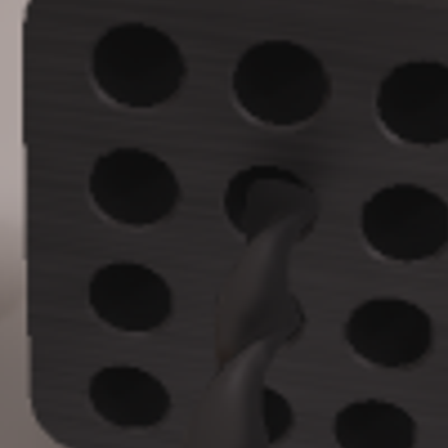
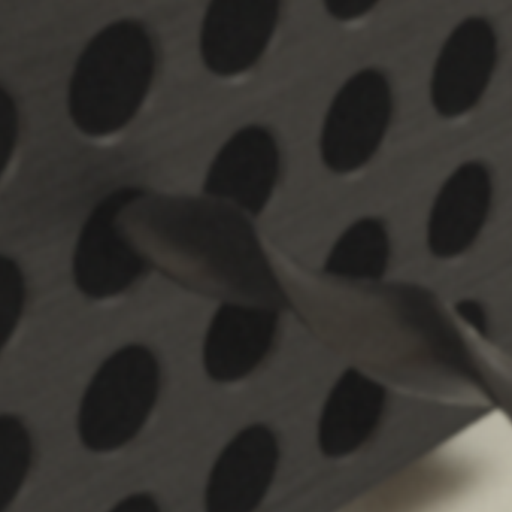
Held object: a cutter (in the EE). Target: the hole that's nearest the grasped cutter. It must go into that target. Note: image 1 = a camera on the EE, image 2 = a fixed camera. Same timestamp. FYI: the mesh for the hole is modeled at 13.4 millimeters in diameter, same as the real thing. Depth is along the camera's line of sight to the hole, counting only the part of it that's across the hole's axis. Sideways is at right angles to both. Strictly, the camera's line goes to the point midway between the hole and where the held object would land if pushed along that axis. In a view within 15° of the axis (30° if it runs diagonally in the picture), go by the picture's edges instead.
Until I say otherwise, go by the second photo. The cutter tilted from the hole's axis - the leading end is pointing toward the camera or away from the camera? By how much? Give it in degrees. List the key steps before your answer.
If it were straight, the cutter would be seen about 51° from end-on
It's seen about 51° from end-on
Its rear end leans 51 - 51 = 0°
Answer: 0°
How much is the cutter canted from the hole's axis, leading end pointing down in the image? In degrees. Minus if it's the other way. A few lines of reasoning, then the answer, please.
Leading end at [146, 215]
50 mm back along its center line: [495, 378]
If it were straight, that would be at [495, 377]
The difference has a component of 0.3 px down in the image
At about 9.86 px/mm, that's 0.3 / 9.86 = 0.0 mm
Its rear end leans asin(0.0 / 50) = 0° that way
Answer: 0
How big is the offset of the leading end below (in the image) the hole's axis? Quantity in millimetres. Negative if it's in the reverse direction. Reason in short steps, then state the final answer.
Leading end at [146, 215], hole at [120, 245]
Gap along the axis ≈ 1.8 mm
Pushed straight in, it lands at [135, 209]
Its miss has a component of 39.3 px up in the image
Scale that way ≈ 8.91 px/mm
Offset = 39.3 / 8.91 = 4.4 mm
Answer: -4.4
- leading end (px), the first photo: [285, 196]
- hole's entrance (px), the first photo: [268, 208]
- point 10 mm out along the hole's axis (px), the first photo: [258, 245]
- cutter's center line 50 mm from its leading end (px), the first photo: [235, 417]
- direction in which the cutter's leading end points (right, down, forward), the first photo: [0.06, -0.64, 0.77]
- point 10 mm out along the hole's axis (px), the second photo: [183, 276]
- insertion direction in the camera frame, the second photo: [-0.72, -0.28, 0.63]
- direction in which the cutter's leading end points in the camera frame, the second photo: [-0.72, -0.28, 0.63]
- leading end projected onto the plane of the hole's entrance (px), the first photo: [287, 190]
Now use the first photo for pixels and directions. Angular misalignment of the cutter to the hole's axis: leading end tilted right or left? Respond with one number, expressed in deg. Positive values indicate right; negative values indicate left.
0
